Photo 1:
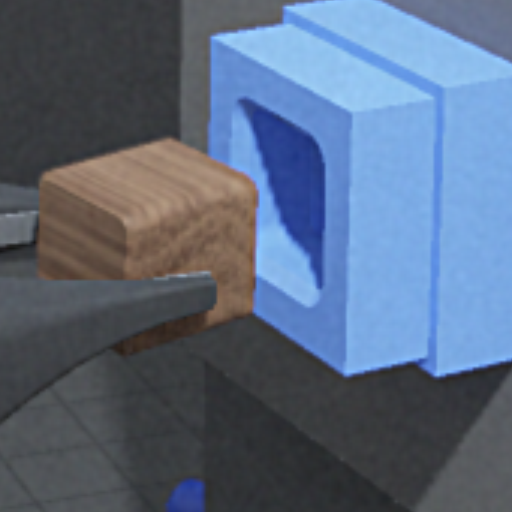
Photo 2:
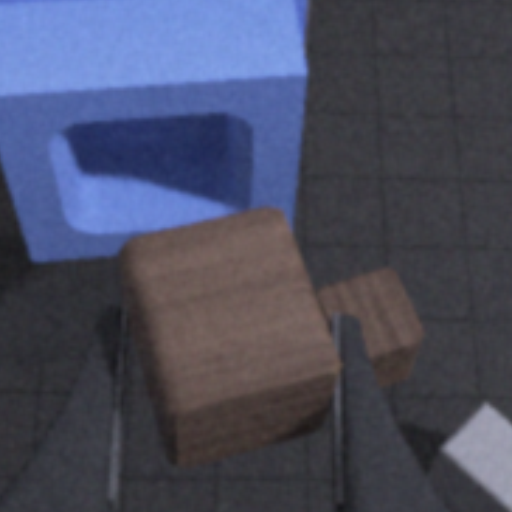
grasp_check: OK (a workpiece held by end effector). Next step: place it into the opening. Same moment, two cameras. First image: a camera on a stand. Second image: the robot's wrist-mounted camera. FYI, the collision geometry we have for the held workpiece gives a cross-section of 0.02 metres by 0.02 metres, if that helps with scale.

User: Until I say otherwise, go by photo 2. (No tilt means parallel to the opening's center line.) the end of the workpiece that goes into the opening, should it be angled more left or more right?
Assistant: right
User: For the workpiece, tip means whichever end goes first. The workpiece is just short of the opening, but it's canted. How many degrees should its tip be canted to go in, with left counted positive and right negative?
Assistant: -10°
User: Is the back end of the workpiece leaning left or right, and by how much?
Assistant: Right, 10°
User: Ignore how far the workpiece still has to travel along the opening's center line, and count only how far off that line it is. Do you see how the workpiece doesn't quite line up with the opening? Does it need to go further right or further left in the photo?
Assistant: It needs to go further left.
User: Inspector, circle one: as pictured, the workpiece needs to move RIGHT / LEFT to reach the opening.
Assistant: Left
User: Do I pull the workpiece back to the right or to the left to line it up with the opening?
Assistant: left
